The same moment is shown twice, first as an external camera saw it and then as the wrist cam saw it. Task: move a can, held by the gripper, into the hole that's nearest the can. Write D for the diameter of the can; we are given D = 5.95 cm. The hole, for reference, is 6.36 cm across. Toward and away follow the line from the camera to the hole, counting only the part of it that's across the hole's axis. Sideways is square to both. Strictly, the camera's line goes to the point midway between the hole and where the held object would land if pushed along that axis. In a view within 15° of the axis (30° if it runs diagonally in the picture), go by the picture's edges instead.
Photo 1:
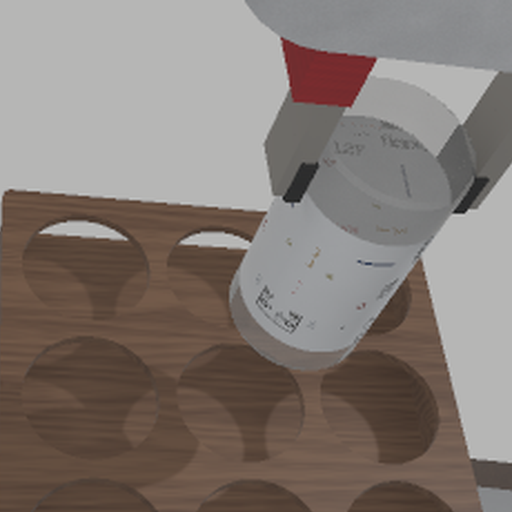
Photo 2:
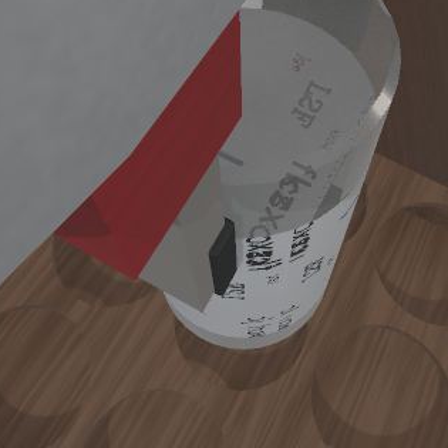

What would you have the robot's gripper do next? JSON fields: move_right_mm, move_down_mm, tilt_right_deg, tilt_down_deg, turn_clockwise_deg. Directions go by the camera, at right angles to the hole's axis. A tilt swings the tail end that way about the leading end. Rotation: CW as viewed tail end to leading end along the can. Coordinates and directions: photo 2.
{"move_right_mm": 0.0, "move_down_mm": -0.7, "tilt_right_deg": 2, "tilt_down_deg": 1, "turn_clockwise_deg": 0}
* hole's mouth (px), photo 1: (241, 400)
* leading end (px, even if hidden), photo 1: (294, 310)
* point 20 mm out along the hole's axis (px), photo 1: (253, 380)
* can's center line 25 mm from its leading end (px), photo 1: (313, 279)
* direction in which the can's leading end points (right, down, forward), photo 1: [-0.30, 0.57, 0.76]
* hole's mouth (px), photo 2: (241, 315)
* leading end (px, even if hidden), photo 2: (244, 260)
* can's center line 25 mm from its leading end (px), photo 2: (243, 233)
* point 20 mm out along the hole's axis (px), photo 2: (241, 304)
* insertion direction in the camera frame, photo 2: [-0.03, 0.56, 0.83]
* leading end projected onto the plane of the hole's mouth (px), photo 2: (241, 317)
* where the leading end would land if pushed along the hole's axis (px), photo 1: (243, 400)
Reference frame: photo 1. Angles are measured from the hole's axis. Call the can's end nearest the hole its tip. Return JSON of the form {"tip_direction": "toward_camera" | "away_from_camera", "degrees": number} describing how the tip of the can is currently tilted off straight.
{"tip_direction": "away_from_camera", "degrees": 2}
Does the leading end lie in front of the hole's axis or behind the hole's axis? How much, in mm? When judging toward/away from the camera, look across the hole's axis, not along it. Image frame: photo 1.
0.6 mm behind
